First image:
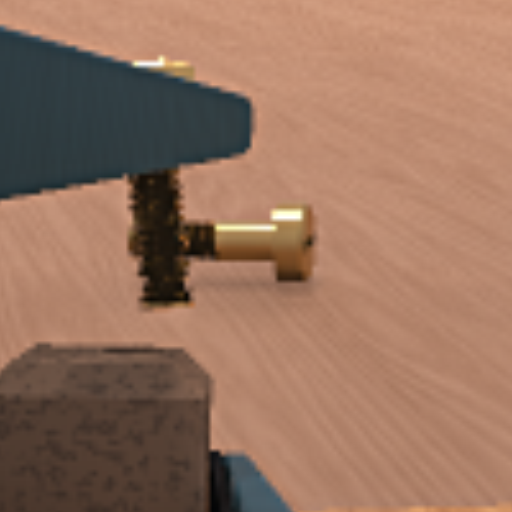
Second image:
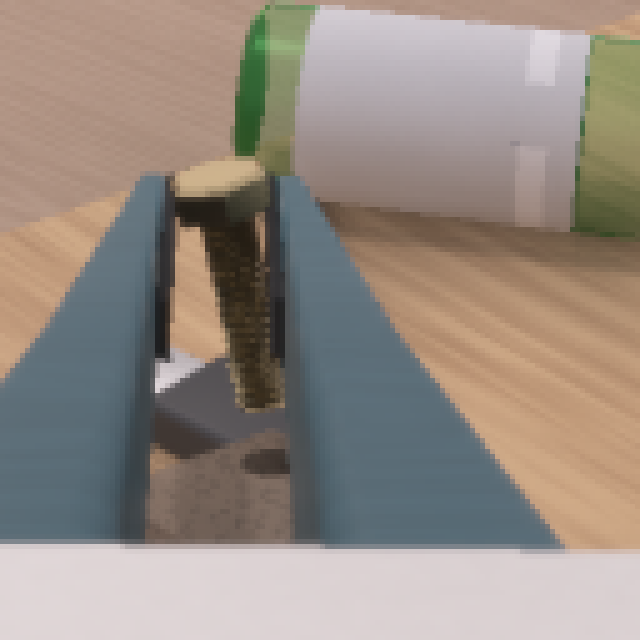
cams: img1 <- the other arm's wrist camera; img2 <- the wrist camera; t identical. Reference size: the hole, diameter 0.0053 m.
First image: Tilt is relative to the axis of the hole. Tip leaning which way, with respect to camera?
Toward the camera.

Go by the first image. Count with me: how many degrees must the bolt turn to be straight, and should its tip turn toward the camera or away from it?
6 degrees, away from the camera.

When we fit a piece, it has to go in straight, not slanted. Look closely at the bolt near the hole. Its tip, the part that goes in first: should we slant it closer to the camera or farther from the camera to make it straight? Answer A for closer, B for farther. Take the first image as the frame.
B

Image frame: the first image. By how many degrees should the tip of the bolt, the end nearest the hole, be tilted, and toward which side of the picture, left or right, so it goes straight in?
7° to the left

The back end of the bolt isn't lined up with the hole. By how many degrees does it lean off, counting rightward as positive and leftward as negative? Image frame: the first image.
-7°

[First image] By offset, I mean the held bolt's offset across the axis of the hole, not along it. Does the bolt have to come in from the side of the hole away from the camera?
Yes

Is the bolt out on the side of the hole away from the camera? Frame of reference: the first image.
Yes

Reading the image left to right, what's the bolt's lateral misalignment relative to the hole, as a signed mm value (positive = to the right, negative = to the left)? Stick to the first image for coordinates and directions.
+2.9 mm

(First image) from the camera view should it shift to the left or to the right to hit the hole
to the left

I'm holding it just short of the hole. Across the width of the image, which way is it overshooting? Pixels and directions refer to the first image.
To the right.
